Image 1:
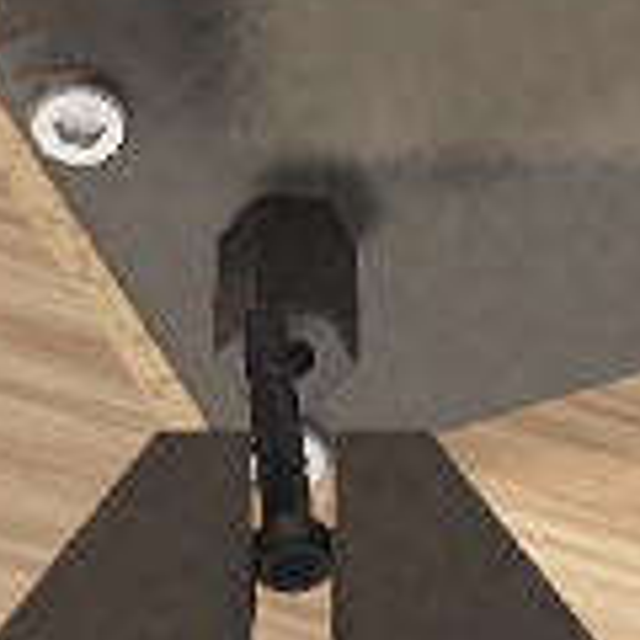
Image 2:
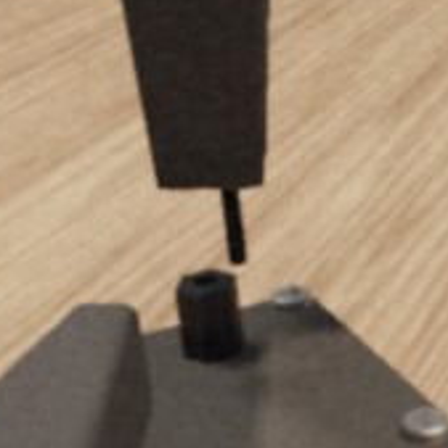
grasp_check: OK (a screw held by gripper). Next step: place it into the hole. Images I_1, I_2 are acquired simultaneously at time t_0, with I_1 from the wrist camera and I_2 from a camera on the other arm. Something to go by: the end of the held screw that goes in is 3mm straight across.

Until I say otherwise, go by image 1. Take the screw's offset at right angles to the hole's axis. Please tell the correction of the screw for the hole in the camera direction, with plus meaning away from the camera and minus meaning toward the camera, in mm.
+5.0 mm
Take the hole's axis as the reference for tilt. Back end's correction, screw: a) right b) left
b
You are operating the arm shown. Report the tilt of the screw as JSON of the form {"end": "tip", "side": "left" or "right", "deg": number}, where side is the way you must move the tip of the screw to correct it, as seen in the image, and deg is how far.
{"end": "tip", "side": "right", "deg": 5}
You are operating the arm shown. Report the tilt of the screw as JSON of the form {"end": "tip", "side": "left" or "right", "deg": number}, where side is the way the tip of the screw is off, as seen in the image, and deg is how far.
{"end": "tip", "side": "left", "deg": 5}
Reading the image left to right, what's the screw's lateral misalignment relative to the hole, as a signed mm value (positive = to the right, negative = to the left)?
-1.5 mm
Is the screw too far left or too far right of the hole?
left
